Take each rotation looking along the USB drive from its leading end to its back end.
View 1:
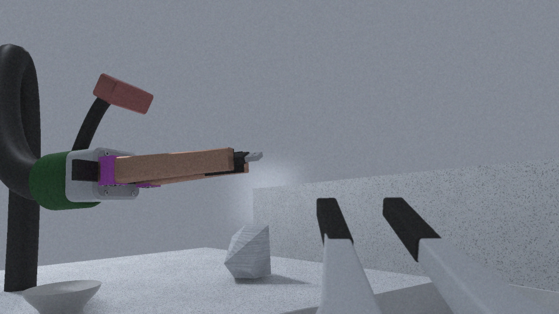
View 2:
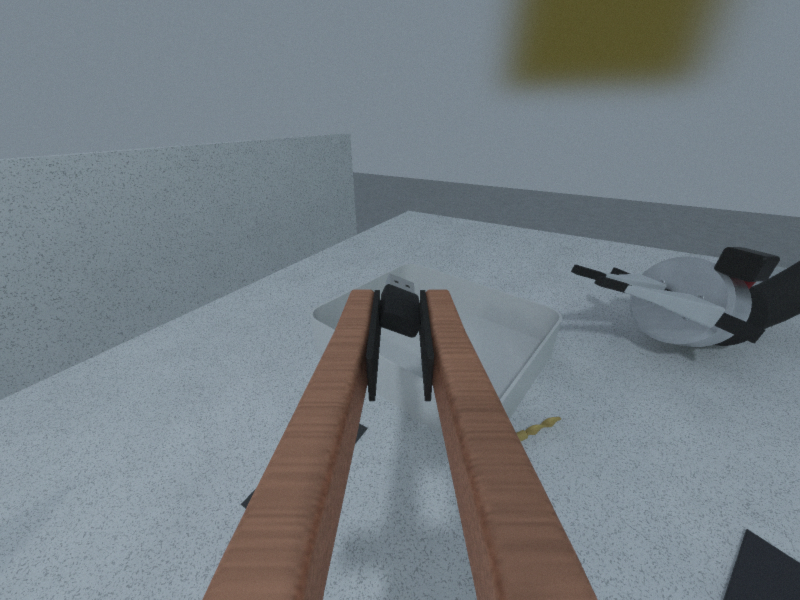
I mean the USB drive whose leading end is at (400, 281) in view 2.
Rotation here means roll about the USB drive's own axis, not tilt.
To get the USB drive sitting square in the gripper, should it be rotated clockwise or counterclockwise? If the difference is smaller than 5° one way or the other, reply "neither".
clockwise

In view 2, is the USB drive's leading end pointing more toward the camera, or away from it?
away

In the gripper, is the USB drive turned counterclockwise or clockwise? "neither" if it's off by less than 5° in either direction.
counterclockwise
